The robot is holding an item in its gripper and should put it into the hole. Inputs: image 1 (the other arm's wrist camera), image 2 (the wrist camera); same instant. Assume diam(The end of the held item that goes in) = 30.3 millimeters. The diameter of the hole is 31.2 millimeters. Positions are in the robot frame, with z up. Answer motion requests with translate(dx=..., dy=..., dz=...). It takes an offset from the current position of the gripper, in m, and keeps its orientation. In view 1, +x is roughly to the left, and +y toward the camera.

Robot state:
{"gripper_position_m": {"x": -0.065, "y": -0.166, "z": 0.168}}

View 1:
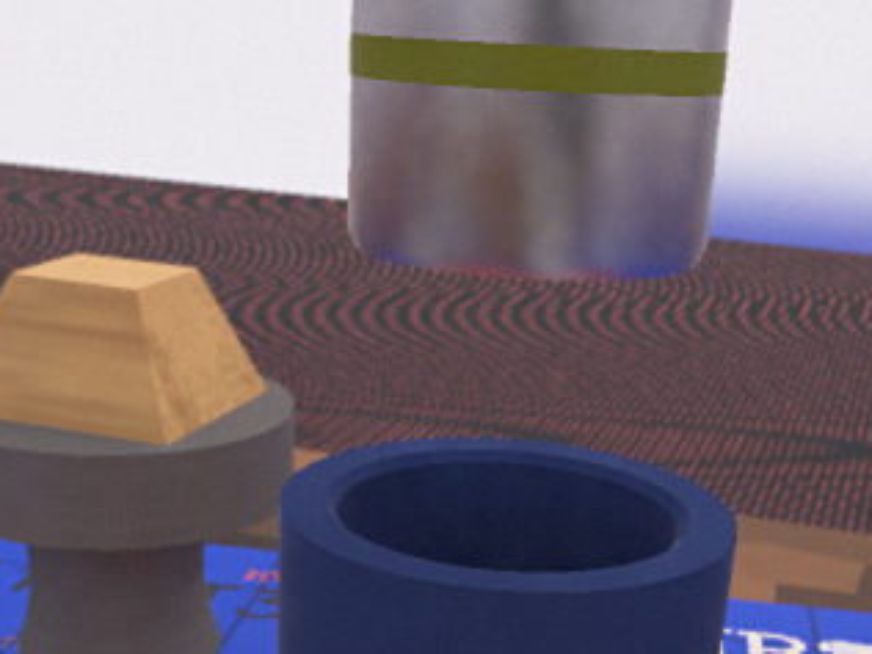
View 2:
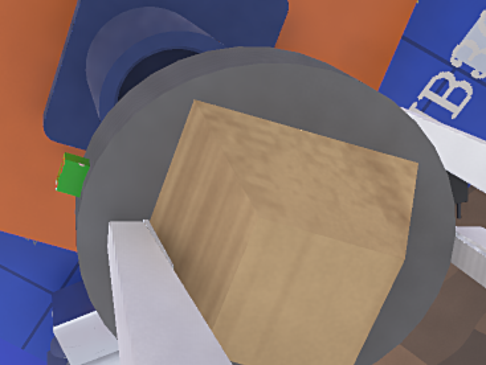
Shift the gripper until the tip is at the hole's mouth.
translate(dx=0.000, dy=0.000, dz=-0.022)
